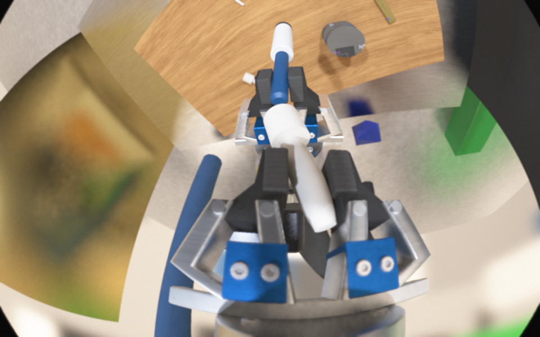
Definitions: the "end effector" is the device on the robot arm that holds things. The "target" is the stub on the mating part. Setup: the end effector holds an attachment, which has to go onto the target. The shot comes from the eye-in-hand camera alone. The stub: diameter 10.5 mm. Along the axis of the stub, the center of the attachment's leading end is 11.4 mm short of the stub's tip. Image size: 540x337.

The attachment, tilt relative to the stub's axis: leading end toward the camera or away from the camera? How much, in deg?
Away, 7 degrees
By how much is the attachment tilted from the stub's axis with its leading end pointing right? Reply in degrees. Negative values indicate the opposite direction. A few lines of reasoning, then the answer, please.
Leading end at [280, 118]
50 mm back along its center line: [317, 205]
If it were straight, that would be at [274, 214]
The difference has a component of 40.1 px right
At about 2.66 px/mm, that's 40.1 / 2.66 = 15.1 mm
Its rear end leans asin(15.1 / 50) = 18° that way, so its leading end points left
So: -18
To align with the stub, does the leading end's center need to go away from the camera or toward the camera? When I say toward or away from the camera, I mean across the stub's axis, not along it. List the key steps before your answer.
Leading end at [280, 118], stub at [279, 101]
Gap along the axis ≈ 11.4 mm
Pushed straight on, it lands at [281, 103]
Its miss has a component of 1.9 px away from the camera
Scale that way ≈ 1.34 px/mm
Offset = 1.9 / 1.34 = 1.4 mm
So: Toward
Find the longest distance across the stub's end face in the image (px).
12 px
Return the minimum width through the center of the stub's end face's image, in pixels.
9 px
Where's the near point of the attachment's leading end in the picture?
[281, 103]
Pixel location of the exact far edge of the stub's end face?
[278, 106]
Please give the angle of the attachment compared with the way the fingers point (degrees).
16 degrees
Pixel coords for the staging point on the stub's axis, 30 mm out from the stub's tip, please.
[276, 145]
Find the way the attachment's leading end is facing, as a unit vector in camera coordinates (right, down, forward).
[-0.23, -0.78, 0.59]
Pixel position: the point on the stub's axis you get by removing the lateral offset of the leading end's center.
[278, 116]
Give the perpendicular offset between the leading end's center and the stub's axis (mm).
2.0 mm
